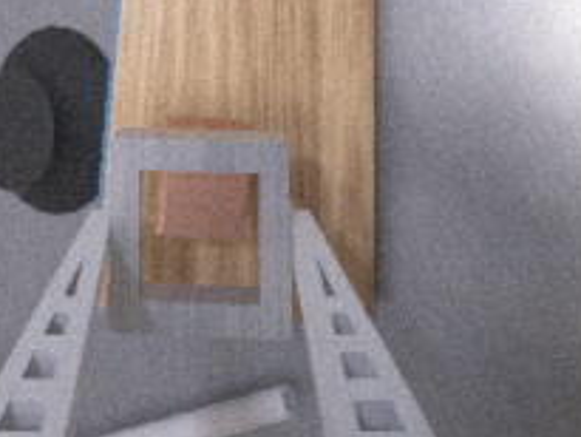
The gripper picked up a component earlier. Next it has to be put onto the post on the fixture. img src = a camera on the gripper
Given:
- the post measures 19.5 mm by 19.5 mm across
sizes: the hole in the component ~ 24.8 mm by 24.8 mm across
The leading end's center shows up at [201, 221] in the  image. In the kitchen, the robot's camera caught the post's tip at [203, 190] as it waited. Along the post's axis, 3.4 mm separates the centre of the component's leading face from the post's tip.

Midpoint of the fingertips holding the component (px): [200, 222]
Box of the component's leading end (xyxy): [113, 127, 290, 321]
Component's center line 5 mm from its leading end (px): [199, 234]
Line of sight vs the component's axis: 26°
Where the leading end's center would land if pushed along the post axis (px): [200, 215]

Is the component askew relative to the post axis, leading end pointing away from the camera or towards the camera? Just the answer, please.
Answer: Towards

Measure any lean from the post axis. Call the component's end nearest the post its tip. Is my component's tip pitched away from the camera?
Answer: No.

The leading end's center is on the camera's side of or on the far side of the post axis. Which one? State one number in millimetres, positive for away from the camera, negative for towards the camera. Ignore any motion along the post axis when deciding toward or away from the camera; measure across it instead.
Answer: 4.8

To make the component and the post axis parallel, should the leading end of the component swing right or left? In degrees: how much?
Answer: Left, 4°

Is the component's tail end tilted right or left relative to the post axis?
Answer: Left

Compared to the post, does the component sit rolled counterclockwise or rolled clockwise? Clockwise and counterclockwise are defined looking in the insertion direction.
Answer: Counterclockwise

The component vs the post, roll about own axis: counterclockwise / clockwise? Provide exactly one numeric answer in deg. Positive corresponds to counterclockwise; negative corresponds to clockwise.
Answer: 4

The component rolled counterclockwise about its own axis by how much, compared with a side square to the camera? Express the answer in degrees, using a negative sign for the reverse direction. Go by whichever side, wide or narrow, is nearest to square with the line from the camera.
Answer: 9
